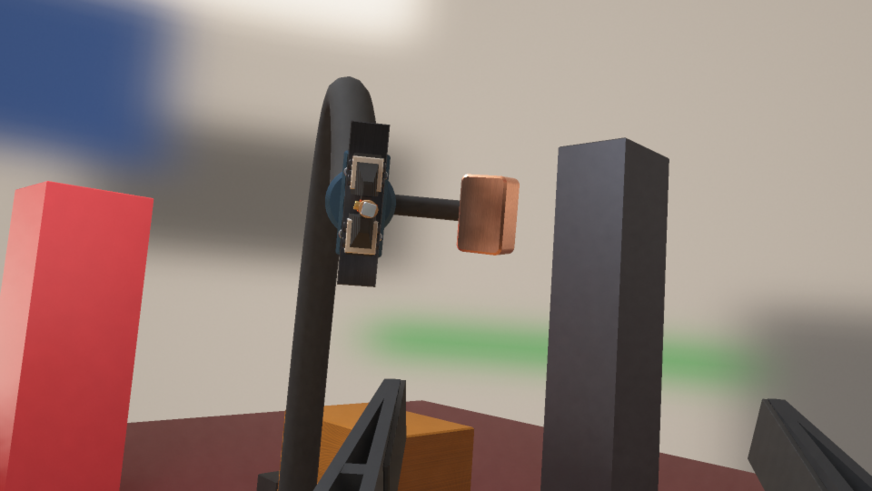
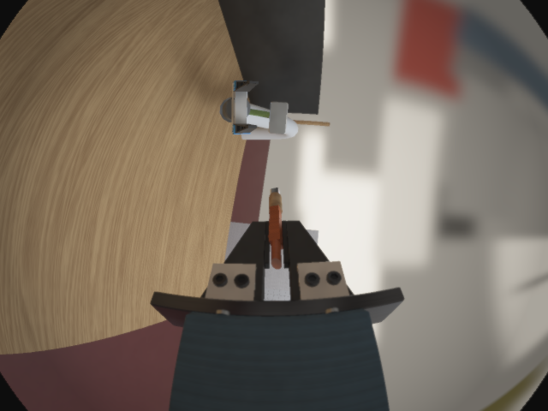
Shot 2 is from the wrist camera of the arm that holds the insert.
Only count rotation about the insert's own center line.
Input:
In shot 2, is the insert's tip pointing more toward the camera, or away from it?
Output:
away

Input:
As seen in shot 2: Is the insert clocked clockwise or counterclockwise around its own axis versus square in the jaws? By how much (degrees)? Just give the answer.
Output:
counterclockwise, 11.6°

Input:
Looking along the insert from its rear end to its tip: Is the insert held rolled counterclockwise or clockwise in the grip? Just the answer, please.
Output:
counterclockwise
